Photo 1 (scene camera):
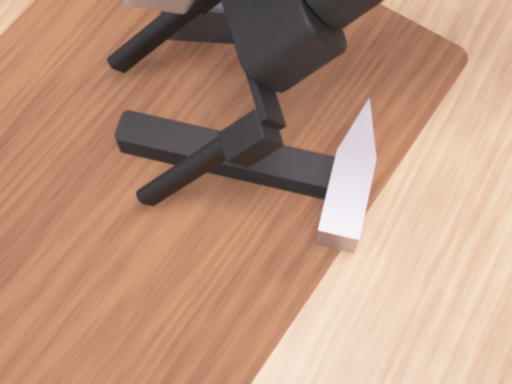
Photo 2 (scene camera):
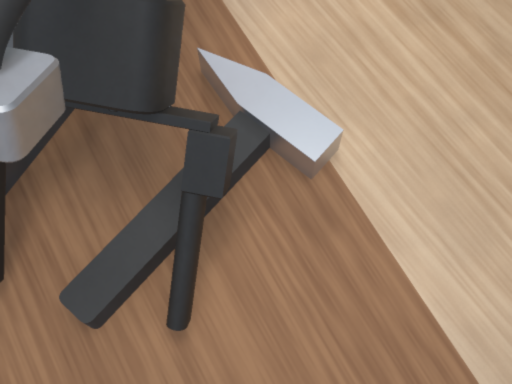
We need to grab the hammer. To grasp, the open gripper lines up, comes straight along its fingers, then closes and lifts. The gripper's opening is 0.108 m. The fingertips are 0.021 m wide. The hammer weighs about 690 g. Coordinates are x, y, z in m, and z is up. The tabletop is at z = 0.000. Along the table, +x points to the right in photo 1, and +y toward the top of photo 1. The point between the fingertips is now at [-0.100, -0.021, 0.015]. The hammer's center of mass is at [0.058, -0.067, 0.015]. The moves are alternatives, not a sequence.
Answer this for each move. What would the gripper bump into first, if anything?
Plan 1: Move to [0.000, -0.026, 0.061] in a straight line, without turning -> Nothing
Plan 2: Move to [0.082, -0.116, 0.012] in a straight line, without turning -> The hammer
